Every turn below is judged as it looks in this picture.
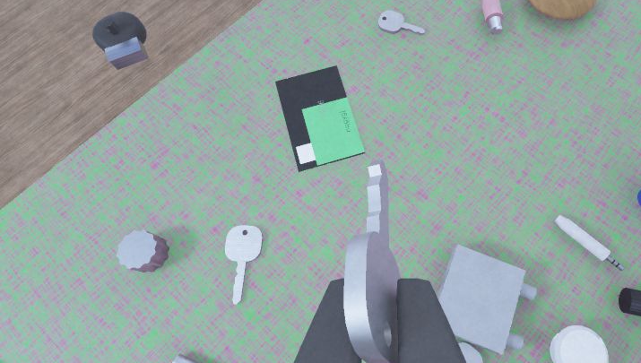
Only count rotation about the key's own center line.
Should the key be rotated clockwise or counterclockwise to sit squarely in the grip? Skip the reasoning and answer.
Clockwise
